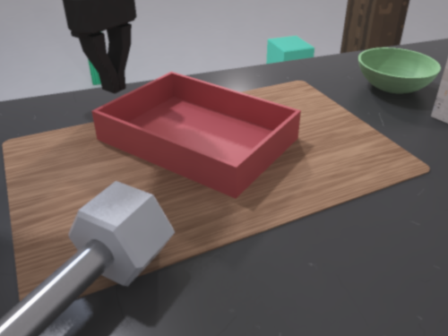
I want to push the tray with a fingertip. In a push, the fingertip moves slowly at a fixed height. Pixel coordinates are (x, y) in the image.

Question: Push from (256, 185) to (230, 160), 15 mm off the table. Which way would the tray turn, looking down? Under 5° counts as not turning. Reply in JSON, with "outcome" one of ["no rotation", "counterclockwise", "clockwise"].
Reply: {"outcome": "no rotation"}
